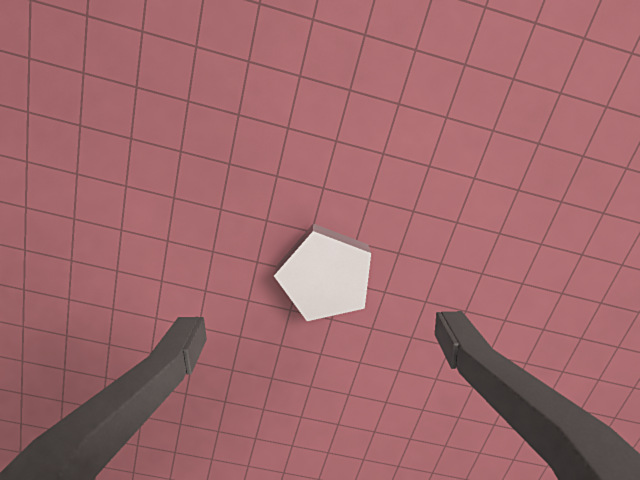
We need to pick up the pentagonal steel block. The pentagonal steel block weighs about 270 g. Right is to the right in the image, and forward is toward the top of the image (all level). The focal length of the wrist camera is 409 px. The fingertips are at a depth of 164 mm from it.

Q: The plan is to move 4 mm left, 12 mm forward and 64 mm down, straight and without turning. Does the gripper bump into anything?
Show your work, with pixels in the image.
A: Path of the gripper's tip: (320, 325) to (311, 243)
Height above the table: 95 mm to 32 mm
Nothing is in the way.
Answer: No

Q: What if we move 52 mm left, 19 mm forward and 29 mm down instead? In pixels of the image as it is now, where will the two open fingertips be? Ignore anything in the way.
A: (102, 257) and (306, 253)

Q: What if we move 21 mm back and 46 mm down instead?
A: (232, 314) and (407, 310)

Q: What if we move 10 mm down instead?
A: (211, 314) and (428, 310)

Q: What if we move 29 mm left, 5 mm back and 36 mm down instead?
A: (165, 297) and (354, 293)

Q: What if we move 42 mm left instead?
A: (99, 328) and (329, 323)

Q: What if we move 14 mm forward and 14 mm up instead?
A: (191, 315) and (449, 310)
